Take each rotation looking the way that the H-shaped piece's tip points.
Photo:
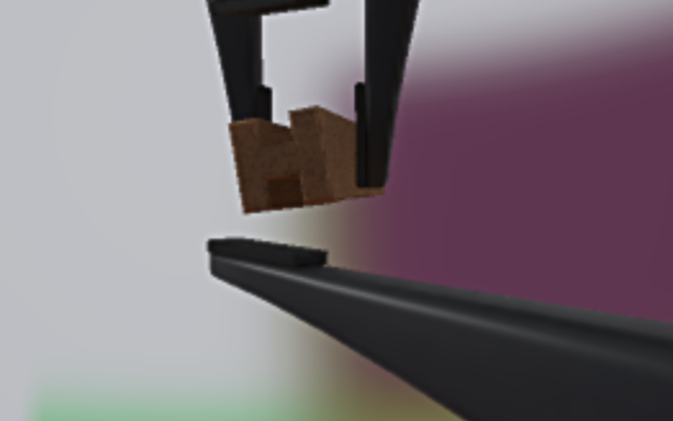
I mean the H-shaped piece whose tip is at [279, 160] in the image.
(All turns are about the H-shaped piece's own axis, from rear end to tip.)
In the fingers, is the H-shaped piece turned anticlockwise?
No

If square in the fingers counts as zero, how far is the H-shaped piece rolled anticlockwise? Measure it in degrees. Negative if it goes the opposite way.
-10
